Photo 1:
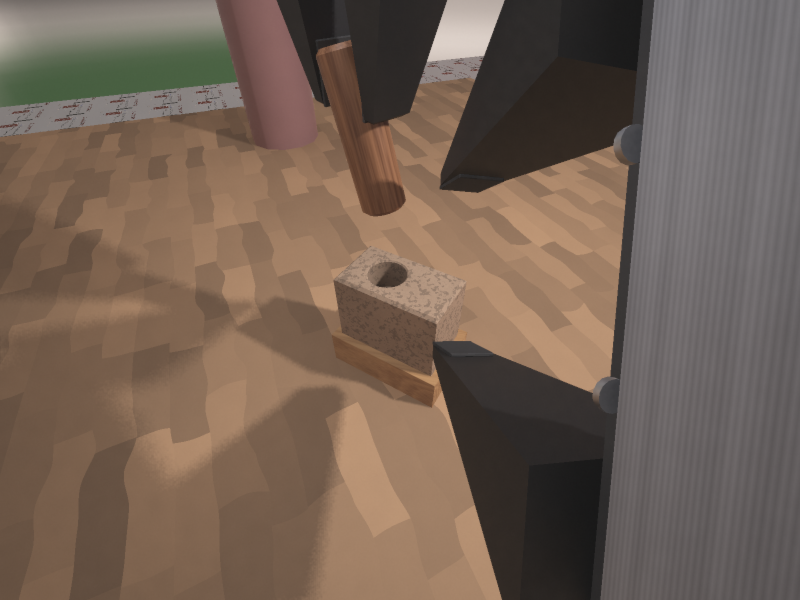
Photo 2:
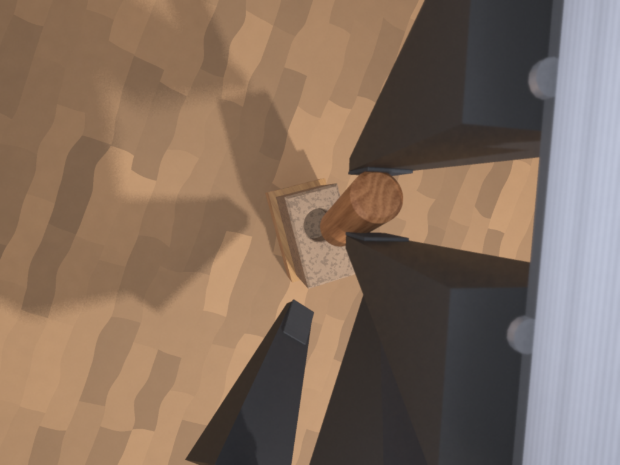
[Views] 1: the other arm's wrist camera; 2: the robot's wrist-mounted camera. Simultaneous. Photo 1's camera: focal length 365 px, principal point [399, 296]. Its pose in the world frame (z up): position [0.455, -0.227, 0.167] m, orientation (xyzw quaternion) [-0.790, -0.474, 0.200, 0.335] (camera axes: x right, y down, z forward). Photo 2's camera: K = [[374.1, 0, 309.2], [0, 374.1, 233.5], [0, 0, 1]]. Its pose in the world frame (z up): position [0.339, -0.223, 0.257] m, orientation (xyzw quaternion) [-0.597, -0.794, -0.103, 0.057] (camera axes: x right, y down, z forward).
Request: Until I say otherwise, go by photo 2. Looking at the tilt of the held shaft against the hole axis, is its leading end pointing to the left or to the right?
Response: right
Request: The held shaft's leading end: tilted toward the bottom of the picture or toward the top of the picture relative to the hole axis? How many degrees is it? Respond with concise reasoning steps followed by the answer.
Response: Leading end at [338, 227]
50 mm back along its center line: [373, 199]
If it were straight, that would be at [381, 239]
The difference has a component of 40.4 px toward the top of the picture
At about 3.01 px/mm, that's 40.4 / 3.01 = 13.4 mm
Its back end leans asin(13.4 / 50) = 16° that way, so its leading end points toward the bottom of the picture
Final answer: down, 16°
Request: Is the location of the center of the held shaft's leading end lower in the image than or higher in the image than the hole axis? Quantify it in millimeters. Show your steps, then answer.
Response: Leading end at [338, 227], hole at [320, 224]
Gap along the axis ≈ 33.2 mm
Pushed straight in, it lands at [321, 223]
Its miss has a component of 1.7 px toward the top of the picture
Scale that way ≈ 1.82 px/mm
Offset = 1.7 / 1.82 = 0.9 mm
Final answer: higher, 0.9 mm
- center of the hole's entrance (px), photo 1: [387, 273]
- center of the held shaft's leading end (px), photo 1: [384, 208]
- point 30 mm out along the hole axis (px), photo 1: [385, 216]
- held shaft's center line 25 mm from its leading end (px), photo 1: [367, 143]
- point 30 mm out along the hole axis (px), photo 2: [335, 229]
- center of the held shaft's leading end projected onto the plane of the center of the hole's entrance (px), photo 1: [386, 271]
